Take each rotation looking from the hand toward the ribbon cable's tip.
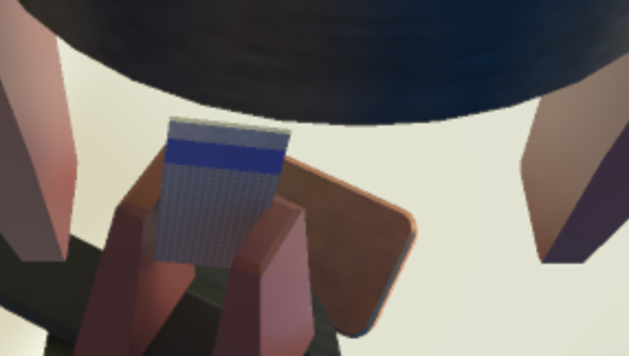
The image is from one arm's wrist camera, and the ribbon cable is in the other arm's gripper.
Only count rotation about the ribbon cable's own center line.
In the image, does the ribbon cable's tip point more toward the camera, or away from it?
Toward
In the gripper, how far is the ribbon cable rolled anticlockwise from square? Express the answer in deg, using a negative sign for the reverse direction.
-26
